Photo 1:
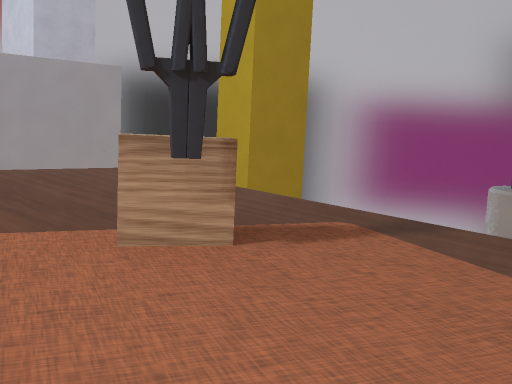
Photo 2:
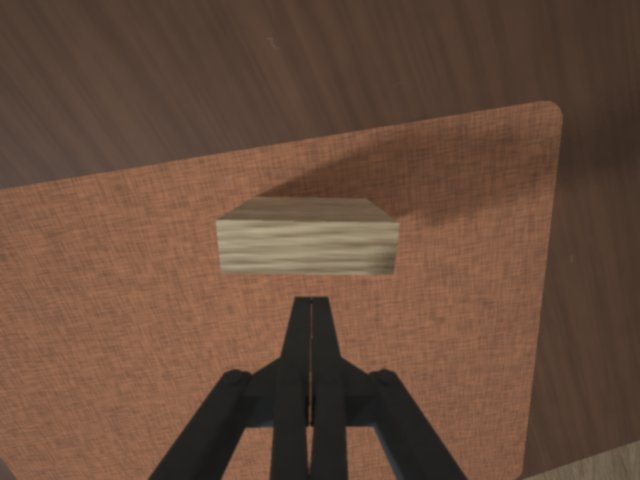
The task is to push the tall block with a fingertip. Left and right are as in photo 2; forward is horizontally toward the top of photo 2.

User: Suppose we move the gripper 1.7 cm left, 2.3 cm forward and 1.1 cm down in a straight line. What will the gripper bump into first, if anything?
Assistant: The tall block
